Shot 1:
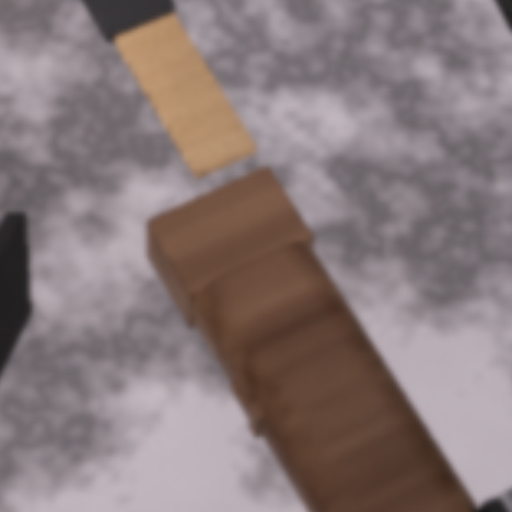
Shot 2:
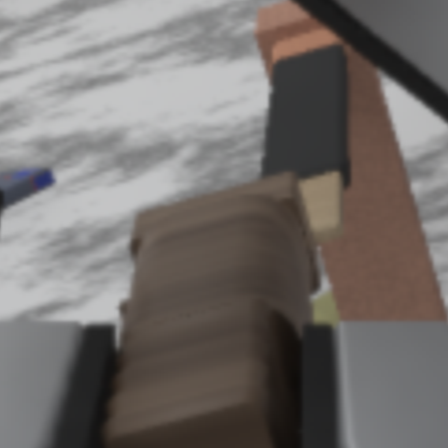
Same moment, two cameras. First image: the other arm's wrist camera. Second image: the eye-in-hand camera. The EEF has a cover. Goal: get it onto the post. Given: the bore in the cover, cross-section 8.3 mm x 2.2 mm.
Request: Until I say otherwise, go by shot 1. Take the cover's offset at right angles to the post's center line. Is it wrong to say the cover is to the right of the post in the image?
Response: Yes

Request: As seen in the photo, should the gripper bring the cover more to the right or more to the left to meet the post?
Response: It should bring it more to the right.

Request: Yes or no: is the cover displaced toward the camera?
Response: Yes

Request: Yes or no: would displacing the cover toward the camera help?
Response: No

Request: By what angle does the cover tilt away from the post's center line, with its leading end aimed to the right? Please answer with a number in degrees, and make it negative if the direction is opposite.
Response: -0.8

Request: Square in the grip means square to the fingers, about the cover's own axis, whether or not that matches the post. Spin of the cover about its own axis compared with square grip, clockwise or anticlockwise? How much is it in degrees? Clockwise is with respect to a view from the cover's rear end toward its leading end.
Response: 15.3 degrees anticlockwise

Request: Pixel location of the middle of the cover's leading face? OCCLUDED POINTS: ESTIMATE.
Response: (206, 210)

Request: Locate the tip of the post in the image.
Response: (227, 164)

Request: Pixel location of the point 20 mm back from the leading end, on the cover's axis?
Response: (298, 358)

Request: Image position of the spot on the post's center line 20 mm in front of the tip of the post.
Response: (313, 306)

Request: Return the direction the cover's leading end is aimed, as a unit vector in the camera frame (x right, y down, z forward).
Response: [-0.51, -0.79, 0.35]

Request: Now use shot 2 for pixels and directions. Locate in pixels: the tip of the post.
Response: (301, 241)

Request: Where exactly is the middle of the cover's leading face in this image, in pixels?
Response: (227, 237)

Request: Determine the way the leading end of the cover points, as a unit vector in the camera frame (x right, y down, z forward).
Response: [0.00, -0.31, 0.95]

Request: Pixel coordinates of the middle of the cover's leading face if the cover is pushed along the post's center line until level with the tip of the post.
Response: (230, 220)

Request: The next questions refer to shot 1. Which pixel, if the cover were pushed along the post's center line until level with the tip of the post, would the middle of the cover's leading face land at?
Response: (181, 168)

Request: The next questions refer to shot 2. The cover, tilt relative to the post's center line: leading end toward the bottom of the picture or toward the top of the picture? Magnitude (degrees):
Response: 0.3 degrees down
